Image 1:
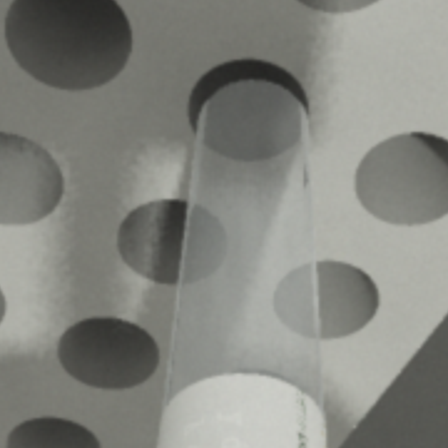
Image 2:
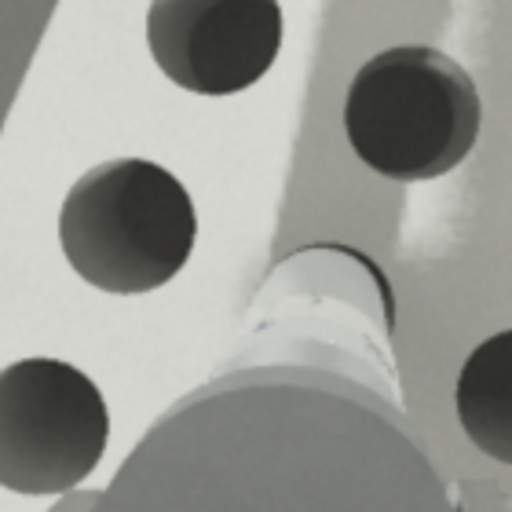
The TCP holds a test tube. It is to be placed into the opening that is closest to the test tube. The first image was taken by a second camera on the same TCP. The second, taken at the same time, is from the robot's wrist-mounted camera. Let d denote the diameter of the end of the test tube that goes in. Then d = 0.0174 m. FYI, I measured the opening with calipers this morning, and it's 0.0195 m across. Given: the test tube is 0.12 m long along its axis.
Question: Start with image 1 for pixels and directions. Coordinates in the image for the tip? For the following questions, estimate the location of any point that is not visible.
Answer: [253, 124]

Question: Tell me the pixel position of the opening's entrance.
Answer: [248, 111]

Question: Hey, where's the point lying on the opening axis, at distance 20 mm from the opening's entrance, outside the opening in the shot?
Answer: [245, 186]

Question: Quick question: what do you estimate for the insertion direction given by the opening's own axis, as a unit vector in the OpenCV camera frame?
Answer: [0.00, -0.52, 0.85]

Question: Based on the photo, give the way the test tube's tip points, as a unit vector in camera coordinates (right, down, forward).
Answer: [0.00, -0.52, 0.85]

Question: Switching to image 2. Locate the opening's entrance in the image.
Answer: [326, 311]

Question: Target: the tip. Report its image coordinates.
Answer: [319, 310]

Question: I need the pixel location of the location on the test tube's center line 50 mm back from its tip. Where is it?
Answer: [310, 368]

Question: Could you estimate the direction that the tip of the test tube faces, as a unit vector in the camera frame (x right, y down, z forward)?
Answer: [-0.03, 0.02, 1.00]

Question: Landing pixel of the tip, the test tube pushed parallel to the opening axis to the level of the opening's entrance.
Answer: [320, 308]

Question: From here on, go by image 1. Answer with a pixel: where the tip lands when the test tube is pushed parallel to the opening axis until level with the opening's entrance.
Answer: [253, 114]

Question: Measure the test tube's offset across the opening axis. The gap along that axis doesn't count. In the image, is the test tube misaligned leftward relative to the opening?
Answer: No

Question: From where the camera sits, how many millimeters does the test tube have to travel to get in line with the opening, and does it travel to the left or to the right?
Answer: 0.9 mm, to the left
